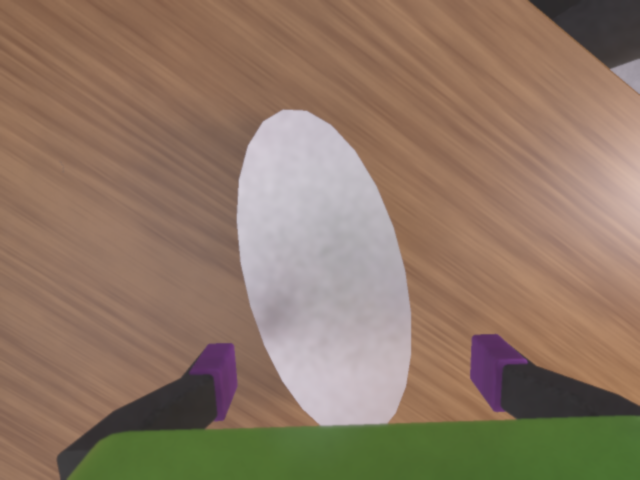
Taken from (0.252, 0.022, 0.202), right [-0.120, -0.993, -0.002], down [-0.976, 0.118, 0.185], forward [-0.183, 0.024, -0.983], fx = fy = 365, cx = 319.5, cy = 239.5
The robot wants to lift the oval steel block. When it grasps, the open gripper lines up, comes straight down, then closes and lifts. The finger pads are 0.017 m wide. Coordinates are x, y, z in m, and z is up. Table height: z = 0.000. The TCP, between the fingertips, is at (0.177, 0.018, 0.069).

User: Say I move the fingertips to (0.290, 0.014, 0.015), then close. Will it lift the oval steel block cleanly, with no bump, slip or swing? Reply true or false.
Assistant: false

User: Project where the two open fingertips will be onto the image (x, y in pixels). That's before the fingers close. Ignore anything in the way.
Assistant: (231, 93) and (423, 85)

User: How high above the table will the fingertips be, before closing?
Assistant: 0.015 m
